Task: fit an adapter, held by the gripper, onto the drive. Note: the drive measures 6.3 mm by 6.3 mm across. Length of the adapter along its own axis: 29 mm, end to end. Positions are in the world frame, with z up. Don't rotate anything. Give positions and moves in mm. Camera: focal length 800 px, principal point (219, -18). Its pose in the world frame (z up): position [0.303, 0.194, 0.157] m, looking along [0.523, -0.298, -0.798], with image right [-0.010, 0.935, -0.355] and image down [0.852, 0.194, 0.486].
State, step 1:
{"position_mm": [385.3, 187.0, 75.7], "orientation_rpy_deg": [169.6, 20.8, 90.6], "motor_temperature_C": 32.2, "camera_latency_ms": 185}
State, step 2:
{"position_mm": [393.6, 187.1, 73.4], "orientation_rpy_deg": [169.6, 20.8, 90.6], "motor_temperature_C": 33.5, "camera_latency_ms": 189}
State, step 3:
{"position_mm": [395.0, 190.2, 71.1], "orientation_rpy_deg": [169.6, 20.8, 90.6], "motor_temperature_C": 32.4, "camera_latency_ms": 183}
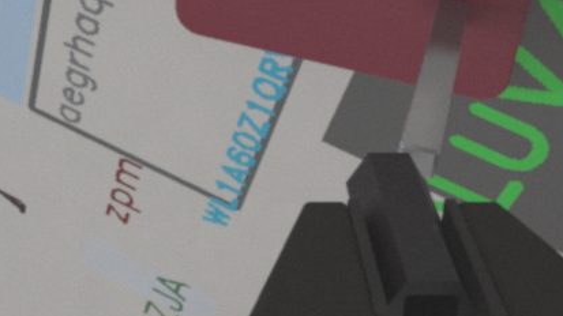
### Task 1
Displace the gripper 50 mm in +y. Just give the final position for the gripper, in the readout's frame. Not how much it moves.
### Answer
[395.0, 240.2, 71.1]

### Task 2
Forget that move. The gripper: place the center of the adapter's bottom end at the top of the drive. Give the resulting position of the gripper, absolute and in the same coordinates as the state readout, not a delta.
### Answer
[395.9, 194.1, 64.1]

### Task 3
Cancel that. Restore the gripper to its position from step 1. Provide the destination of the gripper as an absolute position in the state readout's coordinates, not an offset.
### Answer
[385.3, 187.0, 75.7]
